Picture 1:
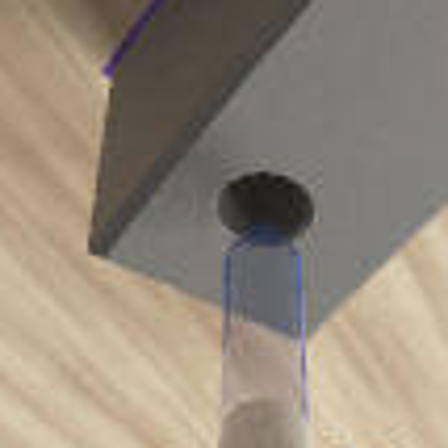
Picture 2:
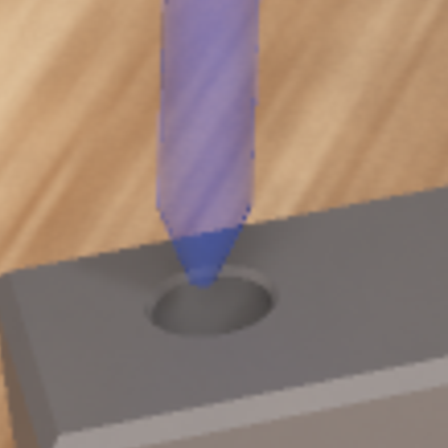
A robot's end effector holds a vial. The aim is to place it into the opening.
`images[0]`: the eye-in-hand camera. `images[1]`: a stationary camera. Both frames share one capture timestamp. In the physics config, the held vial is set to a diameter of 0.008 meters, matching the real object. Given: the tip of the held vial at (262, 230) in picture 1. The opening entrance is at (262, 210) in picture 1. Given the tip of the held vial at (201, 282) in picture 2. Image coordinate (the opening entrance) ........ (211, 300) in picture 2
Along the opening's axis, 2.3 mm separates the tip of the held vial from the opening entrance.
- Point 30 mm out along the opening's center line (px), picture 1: (264, 425)
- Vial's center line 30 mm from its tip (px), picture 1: (264, 405)
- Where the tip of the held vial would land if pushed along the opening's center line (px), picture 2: (204, 304)

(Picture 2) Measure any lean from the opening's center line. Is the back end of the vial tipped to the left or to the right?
right

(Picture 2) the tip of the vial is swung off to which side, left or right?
left
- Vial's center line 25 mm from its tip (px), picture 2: (211, 9)
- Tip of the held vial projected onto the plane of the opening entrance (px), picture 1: (262, 216)

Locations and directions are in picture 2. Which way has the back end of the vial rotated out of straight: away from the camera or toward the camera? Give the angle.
Away from the camera, 7°

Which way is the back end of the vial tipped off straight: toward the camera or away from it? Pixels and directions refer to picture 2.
The back end is tipped away from the camera.

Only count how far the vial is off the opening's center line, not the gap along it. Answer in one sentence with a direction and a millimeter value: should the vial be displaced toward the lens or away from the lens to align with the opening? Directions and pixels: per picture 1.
It should be displaced 0.8 mm toward the lens.

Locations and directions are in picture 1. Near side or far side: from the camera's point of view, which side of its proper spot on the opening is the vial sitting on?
Far side
